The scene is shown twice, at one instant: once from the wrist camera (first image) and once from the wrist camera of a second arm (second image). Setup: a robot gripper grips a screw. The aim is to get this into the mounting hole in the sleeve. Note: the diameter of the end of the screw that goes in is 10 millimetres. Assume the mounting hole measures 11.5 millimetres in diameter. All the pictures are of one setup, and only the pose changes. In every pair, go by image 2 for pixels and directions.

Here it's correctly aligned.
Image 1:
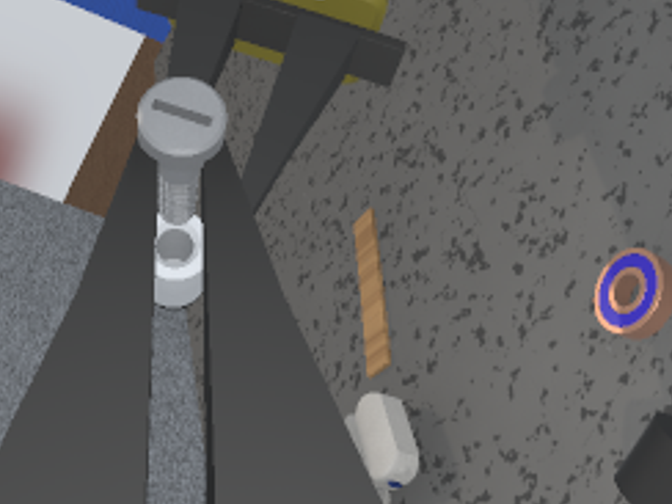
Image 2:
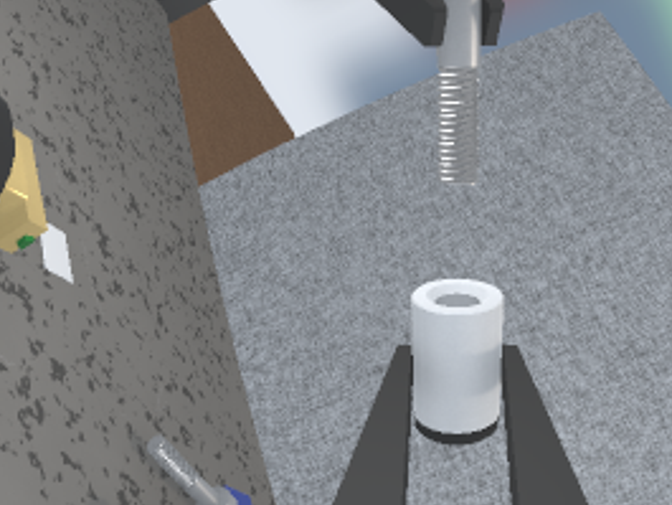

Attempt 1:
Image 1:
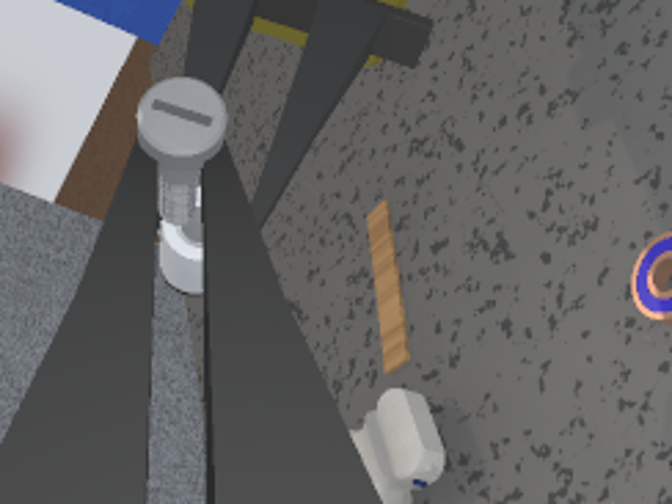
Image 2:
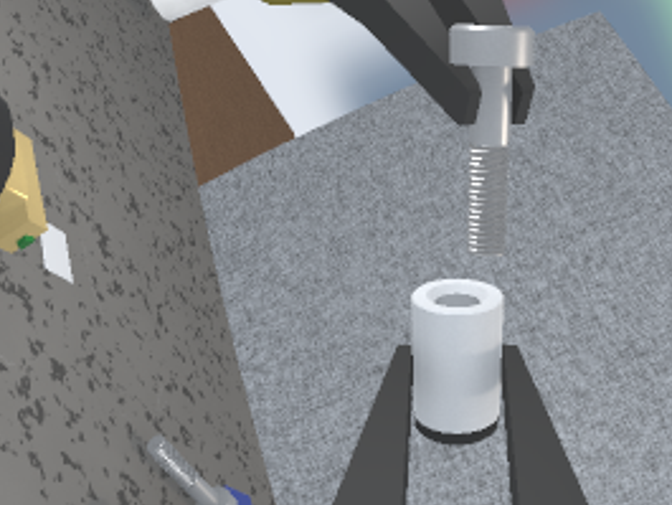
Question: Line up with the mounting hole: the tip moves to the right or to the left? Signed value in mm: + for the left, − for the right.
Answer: 7
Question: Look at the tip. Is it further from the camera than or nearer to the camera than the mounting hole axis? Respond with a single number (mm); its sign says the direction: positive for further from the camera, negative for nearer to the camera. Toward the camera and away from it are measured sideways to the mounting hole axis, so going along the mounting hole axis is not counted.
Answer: 3
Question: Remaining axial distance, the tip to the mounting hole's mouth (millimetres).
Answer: 10 mm

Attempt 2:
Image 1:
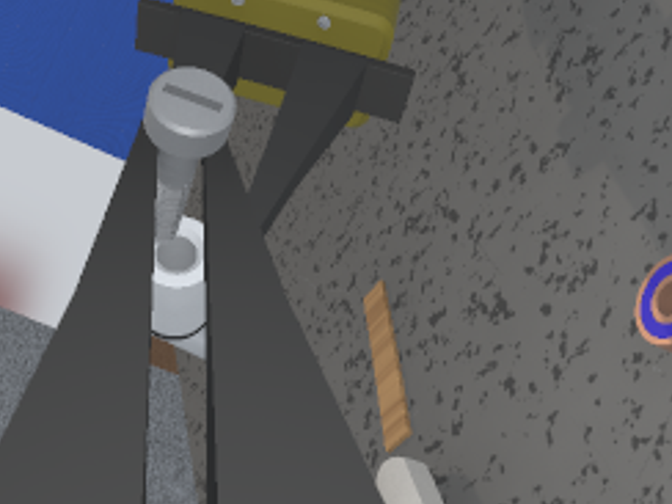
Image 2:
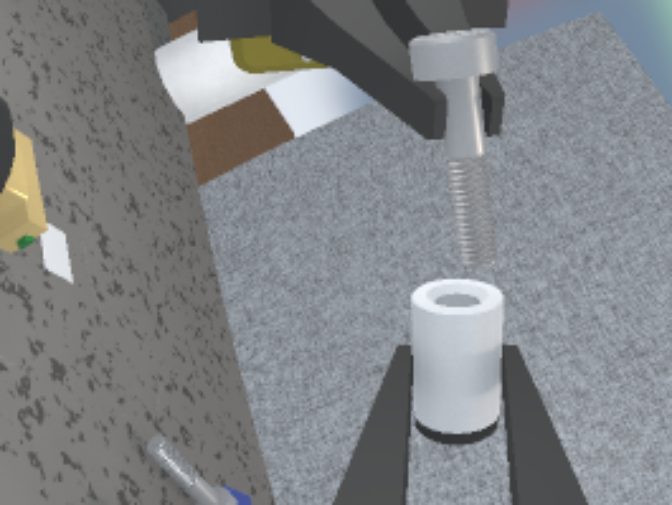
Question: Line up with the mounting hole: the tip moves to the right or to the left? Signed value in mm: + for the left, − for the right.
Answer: 5
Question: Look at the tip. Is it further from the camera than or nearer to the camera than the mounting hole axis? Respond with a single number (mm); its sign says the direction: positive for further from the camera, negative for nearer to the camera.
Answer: 0
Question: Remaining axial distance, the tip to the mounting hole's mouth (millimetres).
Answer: 9 mm

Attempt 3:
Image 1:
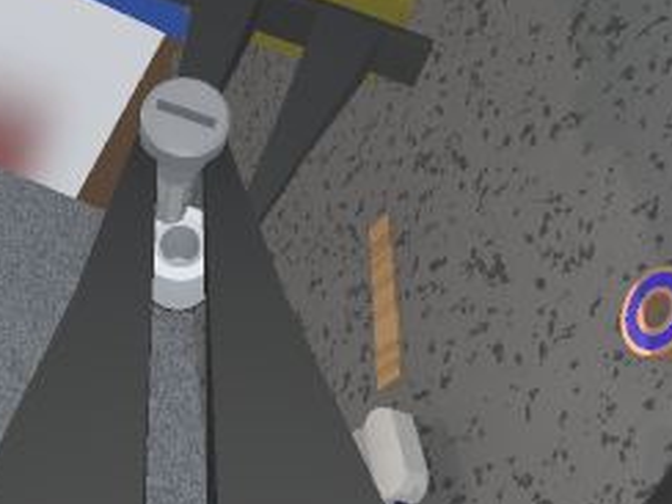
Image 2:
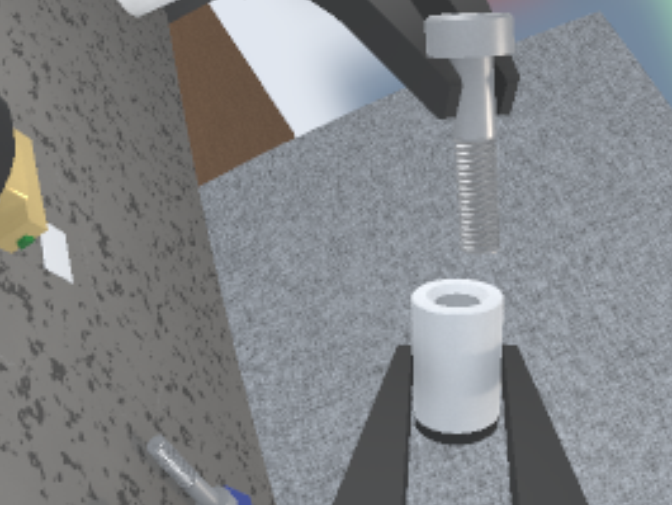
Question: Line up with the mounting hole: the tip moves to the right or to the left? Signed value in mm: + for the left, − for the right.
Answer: 5
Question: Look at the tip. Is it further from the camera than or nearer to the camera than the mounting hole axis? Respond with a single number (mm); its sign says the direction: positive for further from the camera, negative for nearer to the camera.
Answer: -3
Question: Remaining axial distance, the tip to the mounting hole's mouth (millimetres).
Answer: 13 mm

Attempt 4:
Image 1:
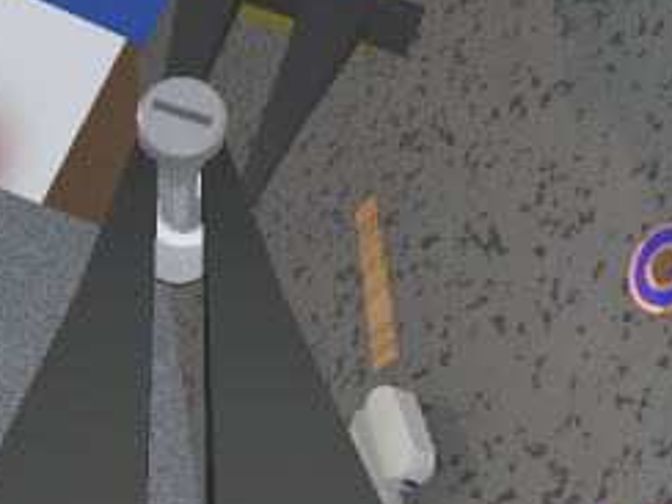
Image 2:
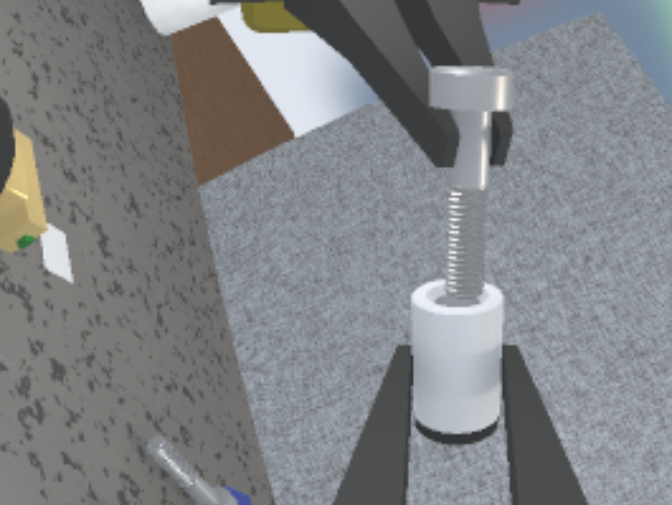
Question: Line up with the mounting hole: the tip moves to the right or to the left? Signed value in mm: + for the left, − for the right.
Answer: 2
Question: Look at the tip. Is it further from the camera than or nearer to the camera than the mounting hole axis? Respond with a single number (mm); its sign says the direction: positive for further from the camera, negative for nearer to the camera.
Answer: 1
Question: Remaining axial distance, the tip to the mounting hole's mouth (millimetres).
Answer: 0 mm
